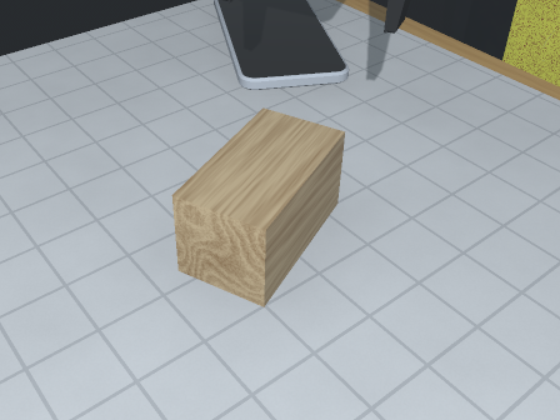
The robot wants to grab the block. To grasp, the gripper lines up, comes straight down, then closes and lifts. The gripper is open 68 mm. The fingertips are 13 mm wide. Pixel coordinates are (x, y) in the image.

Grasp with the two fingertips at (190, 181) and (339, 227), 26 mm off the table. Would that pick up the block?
Yes.
